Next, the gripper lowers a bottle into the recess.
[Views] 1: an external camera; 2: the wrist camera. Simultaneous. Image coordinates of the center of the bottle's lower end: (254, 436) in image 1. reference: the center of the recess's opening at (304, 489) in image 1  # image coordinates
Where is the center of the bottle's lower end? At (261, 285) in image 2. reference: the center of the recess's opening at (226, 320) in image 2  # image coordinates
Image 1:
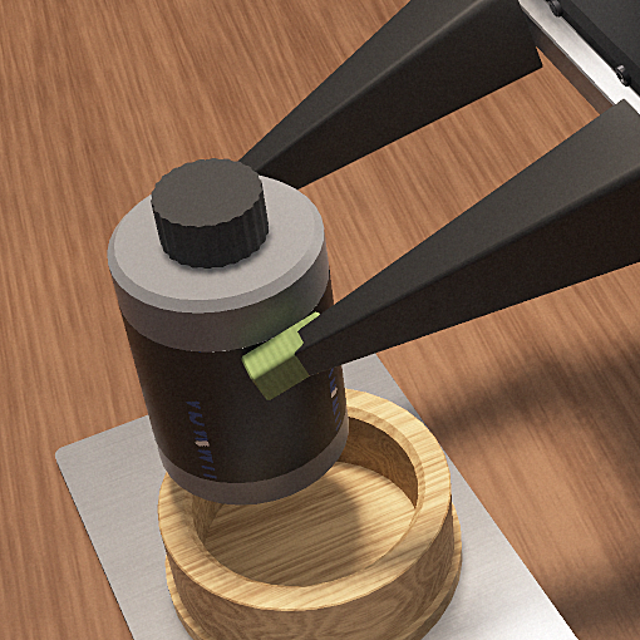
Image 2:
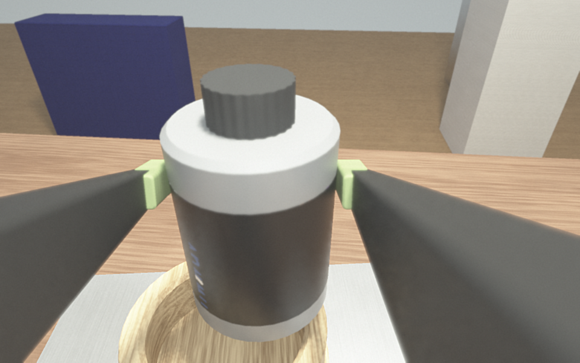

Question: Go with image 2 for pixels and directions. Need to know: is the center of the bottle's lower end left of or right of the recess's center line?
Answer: right

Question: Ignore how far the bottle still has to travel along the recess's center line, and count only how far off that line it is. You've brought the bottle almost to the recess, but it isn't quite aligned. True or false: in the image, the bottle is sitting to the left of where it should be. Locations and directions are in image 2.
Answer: False

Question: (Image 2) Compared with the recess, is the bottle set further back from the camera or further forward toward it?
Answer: Further back
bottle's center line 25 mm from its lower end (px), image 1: (241, 369)
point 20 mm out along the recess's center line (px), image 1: (295, 438)
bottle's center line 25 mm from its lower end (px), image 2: (258, 236)
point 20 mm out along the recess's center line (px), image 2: (220, 285)
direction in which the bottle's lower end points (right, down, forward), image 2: [0.00, 0.83, 0.56]
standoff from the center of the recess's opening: 11 mm
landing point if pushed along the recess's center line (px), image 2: (262, 303)
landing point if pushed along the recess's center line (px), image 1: (260, 464)
